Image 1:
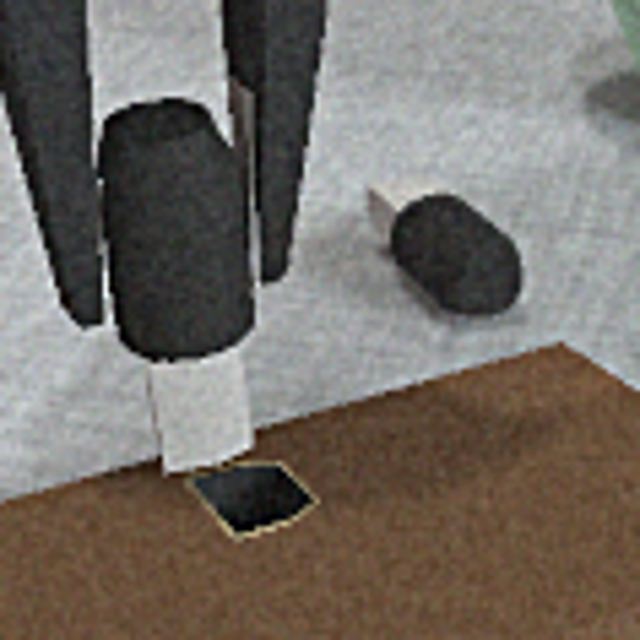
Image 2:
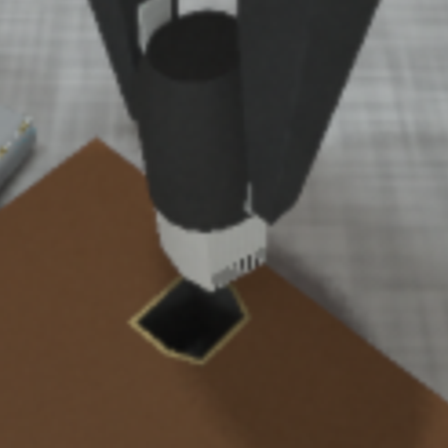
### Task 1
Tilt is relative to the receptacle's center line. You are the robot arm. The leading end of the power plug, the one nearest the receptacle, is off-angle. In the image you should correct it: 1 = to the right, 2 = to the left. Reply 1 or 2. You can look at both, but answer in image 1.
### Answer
2
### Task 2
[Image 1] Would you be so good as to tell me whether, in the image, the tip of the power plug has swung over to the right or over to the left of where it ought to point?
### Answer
It has swung 4° over to the right.
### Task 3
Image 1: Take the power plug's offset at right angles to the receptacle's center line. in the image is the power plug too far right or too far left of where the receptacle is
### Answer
too far left
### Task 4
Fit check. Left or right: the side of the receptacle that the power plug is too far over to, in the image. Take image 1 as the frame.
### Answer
Left
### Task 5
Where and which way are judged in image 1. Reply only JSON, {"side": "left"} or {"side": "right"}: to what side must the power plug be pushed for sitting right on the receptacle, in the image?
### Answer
{"side": "right"}
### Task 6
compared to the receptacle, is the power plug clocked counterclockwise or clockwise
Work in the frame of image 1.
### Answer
clockwise
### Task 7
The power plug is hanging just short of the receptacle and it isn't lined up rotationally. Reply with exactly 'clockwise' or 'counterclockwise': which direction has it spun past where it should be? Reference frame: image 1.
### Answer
clockwise
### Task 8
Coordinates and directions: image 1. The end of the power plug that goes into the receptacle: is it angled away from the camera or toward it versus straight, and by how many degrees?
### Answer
Away from the camera, 4°
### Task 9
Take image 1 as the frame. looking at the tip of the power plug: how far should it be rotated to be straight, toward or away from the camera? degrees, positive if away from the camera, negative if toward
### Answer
-4°
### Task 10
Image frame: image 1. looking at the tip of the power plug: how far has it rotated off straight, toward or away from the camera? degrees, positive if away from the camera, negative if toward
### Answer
+4°
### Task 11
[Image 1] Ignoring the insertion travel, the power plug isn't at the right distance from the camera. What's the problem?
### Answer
It's too far from the camera.
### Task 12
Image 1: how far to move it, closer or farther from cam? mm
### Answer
closer, 6 mm
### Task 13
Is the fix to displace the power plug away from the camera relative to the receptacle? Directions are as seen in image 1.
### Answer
No
